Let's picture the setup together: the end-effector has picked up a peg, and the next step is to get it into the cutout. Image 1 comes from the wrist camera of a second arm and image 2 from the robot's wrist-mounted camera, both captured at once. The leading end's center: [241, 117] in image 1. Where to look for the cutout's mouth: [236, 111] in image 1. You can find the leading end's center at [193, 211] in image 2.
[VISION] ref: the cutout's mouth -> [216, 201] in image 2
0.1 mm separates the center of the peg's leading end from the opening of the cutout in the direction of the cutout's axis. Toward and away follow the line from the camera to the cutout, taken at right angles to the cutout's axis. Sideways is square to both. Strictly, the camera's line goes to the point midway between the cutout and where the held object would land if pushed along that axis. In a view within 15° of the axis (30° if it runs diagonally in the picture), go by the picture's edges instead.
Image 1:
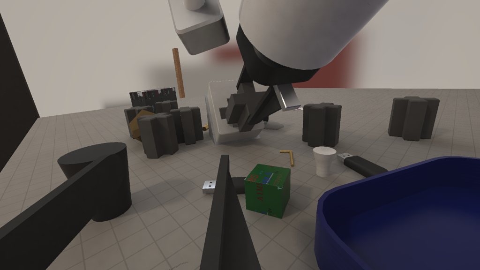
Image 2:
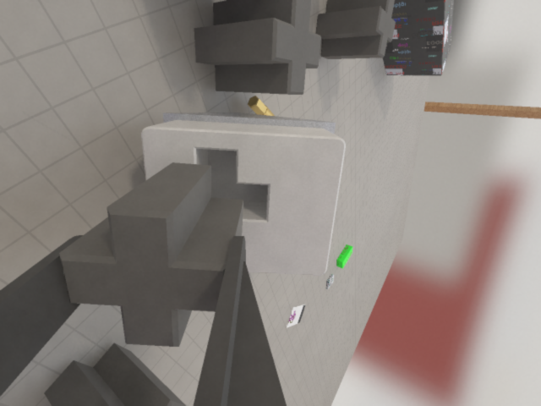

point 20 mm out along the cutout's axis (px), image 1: [239, 104]
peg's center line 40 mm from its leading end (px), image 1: [249, 101]
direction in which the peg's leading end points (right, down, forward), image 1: [-0.20, 0.35, 0.91]
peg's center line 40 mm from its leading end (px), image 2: [157, 267]
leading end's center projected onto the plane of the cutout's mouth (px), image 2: [193, 211]
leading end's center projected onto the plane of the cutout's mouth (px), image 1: [241, 117]

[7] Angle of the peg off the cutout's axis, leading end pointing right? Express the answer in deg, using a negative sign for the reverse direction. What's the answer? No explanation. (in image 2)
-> 0

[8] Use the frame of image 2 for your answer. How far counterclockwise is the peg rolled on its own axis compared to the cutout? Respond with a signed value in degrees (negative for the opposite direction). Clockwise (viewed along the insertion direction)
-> -1

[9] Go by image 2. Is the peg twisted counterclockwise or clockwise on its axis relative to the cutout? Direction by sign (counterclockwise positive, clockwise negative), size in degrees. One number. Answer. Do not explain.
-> -1

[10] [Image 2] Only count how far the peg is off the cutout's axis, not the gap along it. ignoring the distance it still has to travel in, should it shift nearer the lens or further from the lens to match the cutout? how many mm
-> nearer the lens, 8.9 mm

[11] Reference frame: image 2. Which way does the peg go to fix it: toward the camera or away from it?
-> Toward the camera, 8.9 mm.

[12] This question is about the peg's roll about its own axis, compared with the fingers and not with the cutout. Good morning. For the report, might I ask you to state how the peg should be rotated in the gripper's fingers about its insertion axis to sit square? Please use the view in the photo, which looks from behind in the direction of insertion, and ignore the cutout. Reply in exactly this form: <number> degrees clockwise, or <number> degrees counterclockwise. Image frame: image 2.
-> 4 degrees counterclockwise

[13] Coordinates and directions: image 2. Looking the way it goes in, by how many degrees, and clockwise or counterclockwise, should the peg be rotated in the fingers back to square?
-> It should be rotated 4° counterclockwise back to square.

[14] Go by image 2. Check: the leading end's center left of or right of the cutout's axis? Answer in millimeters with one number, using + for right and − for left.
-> -5.7
